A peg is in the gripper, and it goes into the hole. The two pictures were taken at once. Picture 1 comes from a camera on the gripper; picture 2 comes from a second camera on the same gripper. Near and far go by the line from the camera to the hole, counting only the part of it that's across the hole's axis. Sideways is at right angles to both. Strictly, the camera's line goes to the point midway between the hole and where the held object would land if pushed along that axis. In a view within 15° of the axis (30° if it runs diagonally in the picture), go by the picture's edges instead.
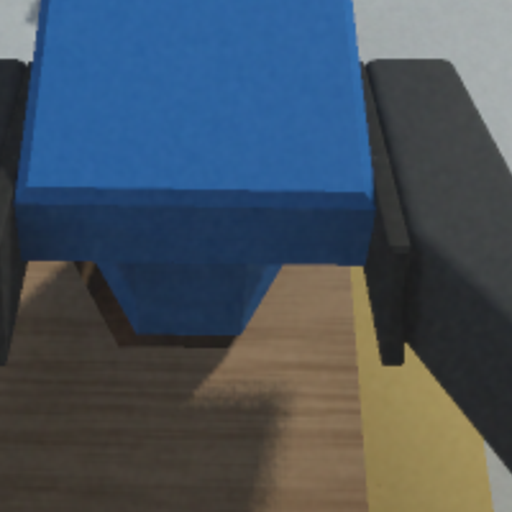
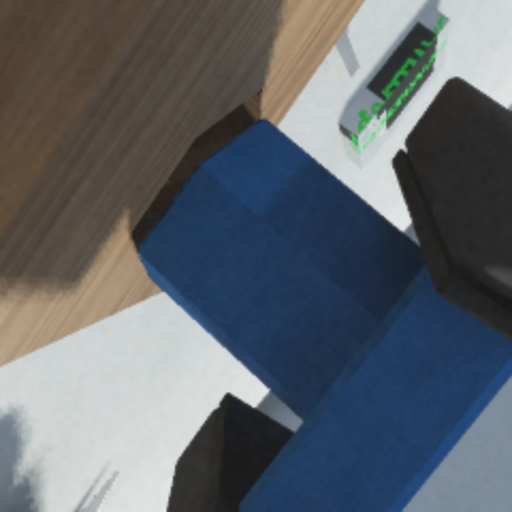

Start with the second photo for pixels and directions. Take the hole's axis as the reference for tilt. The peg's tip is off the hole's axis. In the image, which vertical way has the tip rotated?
Up

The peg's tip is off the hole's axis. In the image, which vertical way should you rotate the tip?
Down

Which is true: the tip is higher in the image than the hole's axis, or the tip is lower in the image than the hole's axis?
lower

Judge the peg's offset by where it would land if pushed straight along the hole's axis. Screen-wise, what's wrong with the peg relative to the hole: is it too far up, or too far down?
It's too far down on the screen.
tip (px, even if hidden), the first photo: (189, 256)
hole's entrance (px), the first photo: (176, 262)
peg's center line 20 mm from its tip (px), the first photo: (193, 144)
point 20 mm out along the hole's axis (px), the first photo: (173, 148)
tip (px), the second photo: (203, 196)
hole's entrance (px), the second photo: (201, 177)
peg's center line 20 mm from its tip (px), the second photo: (353, 328)
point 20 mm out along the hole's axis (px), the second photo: (355, 302)
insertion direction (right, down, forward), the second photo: [-0.77, -0.57, 0.28]
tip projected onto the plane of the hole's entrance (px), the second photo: (193, 188)
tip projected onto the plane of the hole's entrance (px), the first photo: (189, 264)
